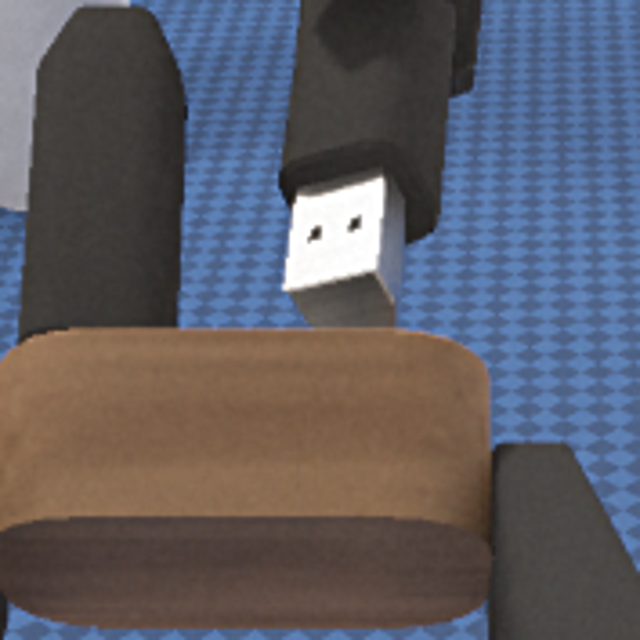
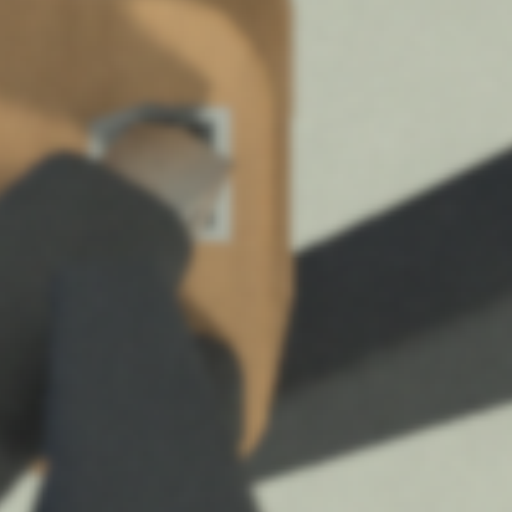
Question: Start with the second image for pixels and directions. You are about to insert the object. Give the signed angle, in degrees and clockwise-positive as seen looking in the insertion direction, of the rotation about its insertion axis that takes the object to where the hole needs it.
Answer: -23°

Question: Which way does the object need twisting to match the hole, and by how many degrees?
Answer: Counterclockwise, 23°

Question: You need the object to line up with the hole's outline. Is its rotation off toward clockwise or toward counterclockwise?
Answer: It's off toward clockwise.

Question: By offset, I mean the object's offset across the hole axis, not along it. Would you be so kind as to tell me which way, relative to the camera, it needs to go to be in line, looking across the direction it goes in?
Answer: Away from the camera

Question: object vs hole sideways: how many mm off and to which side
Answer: 1 mm, right

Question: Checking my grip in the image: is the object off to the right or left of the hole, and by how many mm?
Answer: Right, 1 mm

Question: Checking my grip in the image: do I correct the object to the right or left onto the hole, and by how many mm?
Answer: Left, 1 mm

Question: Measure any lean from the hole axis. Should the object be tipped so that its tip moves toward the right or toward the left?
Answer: Its tip should move toward the left.
